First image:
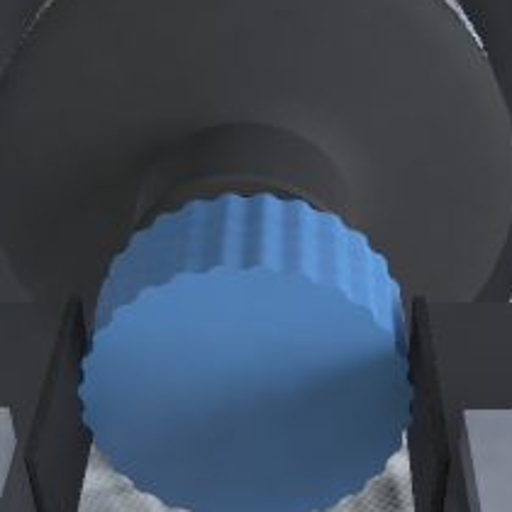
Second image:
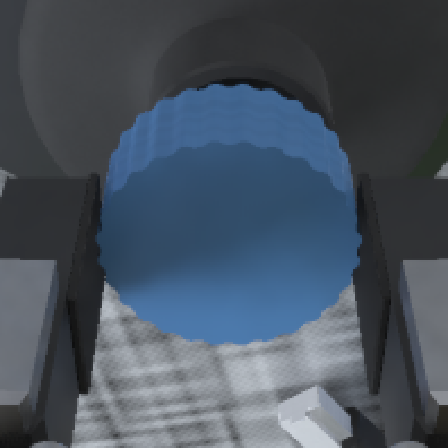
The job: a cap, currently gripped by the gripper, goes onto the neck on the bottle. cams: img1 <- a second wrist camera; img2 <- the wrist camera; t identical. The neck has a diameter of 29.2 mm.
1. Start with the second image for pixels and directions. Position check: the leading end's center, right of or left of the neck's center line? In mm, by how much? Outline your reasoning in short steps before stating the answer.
Leading end at (229, 189), neck at (239, 146)
Gap along the axis ≈ 10.4 mm
Pushed straight on, it lands at (229, 149)
Its miss has a component of 10.3 px left
Scale that way ≈ 6.6 px/mm
Offset = 10.3 / 6.6 = 1.6 mm
Answer: Left, 1.6 mm

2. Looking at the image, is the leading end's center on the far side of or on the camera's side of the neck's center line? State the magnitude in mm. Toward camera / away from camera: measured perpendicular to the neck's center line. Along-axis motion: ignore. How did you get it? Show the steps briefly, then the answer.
The second image: leading end at (229, 189), neck at (239, 146)
The first image: leading end at (250, 327), neck at (240, 281)
Let g be the gap along the axis, d the offset away from the second image's camera, and s the offset to the right in the second image
s ≈ -1.6 mm
In the second image it looks 6.2 mm out along the axis: 0.55 g + 0.83 d + 0.01 s = 6.2
In the first image it looks 5.2 mm out along the axis: 0.56 g - 0.83 d + 0.09 s = 5.2
Solving: g = 10.4 mm, d = 0.6 mm
Answer: Far side, 0.6 mm
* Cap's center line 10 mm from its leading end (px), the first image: (247, 382)
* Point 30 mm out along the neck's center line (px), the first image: (228, 446)
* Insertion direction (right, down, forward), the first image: [0.00, -0.57, 0.82]
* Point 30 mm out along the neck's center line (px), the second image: (241, 276)
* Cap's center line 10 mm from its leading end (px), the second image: (229, 232)
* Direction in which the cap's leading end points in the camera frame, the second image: [0.00, -0.48, 0.88]
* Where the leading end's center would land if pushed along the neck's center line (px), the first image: (253, 277)
